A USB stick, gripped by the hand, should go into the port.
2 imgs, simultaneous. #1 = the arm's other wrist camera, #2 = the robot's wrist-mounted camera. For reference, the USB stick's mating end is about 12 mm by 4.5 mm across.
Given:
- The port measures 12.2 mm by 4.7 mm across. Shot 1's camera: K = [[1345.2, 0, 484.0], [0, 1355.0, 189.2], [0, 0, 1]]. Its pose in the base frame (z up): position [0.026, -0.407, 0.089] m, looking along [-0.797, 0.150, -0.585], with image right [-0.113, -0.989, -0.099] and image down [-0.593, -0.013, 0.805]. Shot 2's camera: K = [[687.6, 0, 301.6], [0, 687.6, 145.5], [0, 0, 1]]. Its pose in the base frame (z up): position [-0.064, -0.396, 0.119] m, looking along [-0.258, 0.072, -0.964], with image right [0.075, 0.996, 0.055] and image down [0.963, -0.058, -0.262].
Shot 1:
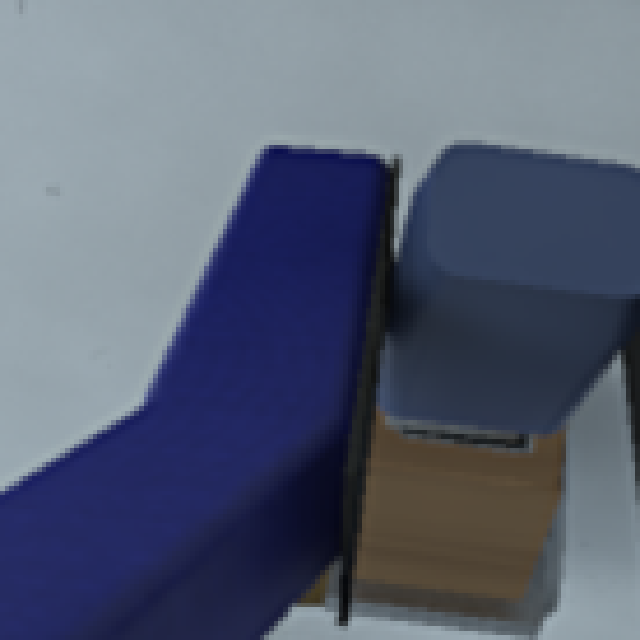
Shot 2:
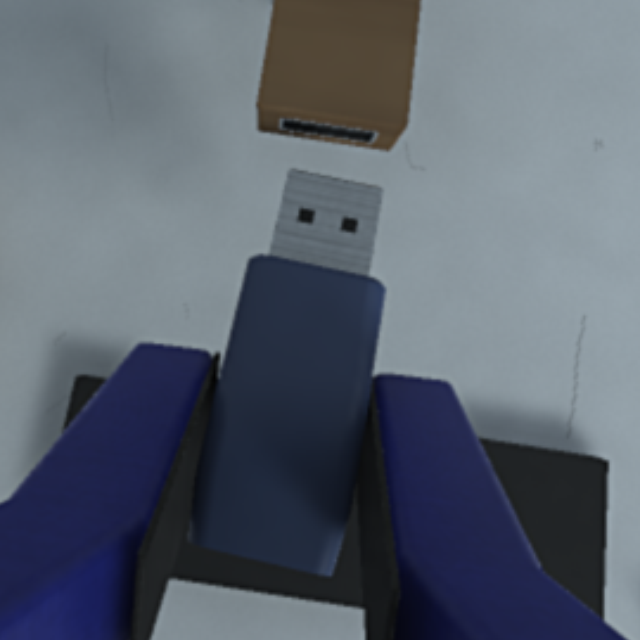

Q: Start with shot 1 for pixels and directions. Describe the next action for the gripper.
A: Swing the USB stick's back end 5 degrees left and 9 degrees away from the camera, pivoting on its tip. Turn it 3 degrees clockwise, as seen from its back end. Move the USB stick 1 mm right and 3 mm away from the camera. Then push it straight in.
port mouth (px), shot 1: (467, 419)
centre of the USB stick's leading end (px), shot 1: (453, 410)
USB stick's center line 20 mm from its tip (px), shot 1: (489, 334)
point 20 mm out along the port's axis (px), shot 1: (489, 313)
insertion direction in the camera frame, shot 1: [-0.10, 0.58, 0.81]
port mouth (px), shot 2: (327, 130)
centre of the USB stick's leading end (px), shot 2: (334, 184)
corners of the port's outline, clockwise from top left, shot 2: (282, 118), (375, 132), (370, 142), (282, 128)
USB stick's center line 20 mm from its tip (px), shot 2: (302, 343)
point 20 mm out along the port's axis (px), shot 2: (306, 280)
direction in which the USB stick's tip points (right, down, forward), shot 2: [0.20, -0.89, 0.41]
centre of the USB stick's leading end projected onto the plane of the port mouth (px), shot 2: (342, 125)
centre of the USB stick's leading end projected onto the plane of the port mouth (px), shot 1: (446, 447)
